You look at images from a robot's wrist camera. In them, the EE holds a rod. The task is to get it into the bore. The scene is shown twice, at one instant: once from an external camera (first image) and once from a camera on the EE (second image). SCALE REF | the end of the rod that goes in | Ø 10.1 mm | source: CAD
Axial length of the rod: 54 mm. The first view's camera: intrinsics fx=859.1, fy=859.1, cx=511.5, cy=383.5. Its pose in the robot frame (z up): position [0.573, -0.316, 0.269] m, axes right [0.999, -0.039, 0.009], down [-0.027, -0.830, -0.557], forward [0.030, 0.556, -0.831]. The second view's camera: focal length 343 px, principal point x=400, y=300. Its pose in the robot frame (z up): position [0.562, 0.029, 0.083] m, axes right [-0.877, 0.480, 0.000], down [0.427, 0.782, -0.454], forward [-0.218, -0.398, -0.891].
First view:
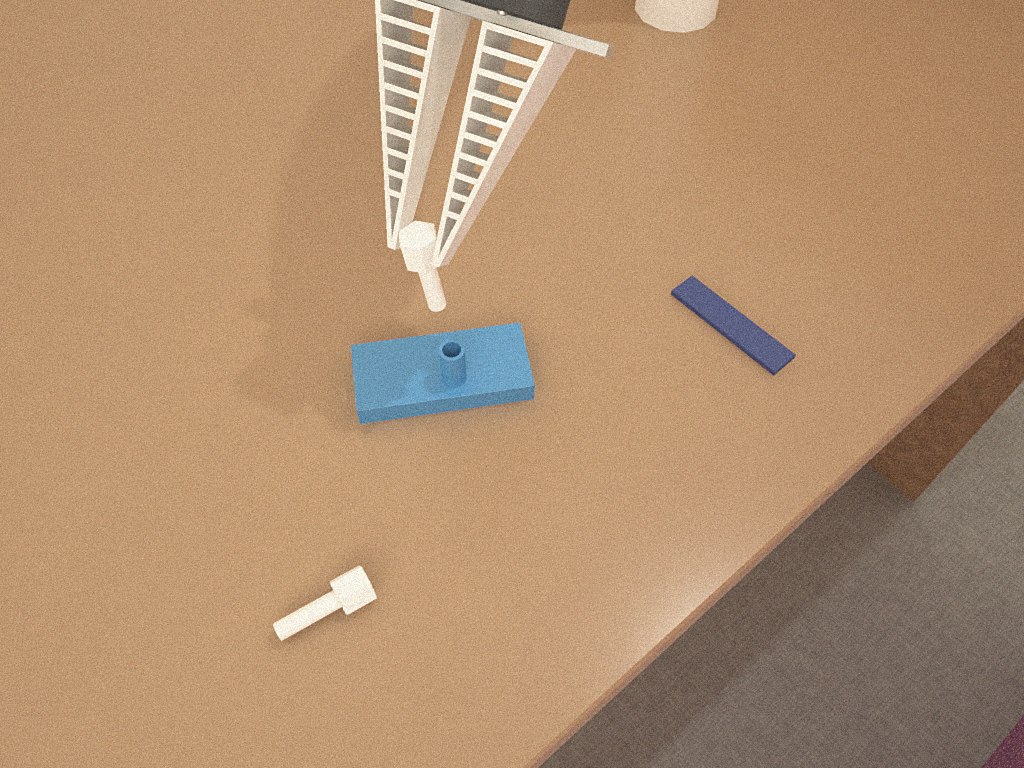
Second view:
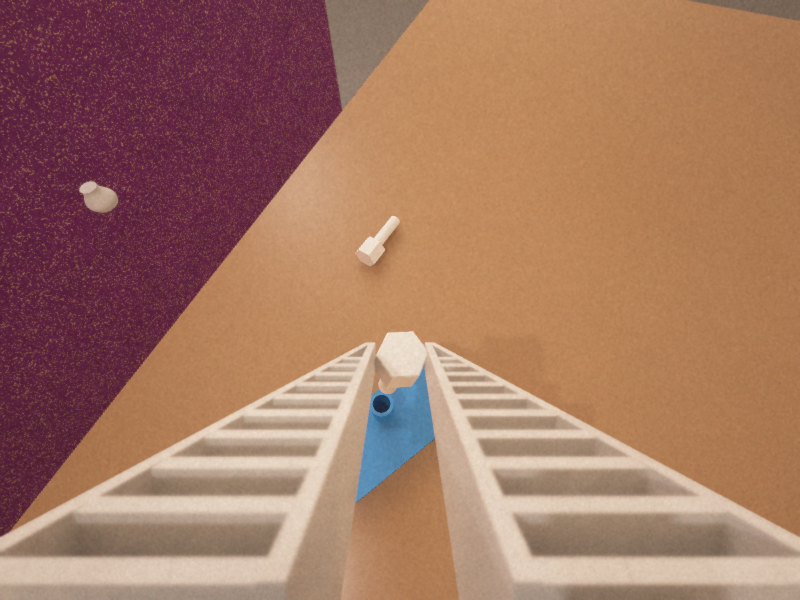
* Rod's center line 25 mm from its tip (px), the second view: x=393, y=372
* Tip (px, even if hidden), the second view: x=387, y=384
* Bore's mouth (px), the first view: x=451, y=349
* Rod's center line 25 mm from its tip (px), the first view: x=428, y=273
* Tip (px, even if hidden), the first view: x=437, y=305
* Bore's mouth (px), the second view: x=381, y=403
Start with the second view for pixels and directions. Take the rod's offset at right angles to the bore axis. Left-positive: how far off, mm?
-5.2 mm
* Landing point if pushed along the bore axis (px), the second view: x=389, y=399
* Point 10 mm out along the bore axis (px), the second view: x=380, y=400
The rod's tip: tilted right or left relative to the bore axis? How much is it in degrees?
8° left
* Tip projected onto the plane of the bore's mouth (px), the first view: x=442, y=349
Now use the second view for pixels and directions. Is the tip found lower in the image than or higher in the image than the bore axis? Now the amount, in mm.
2.4 mm higher
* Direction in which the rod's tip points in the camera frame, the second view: [-0.15, 0.45, 0.88]
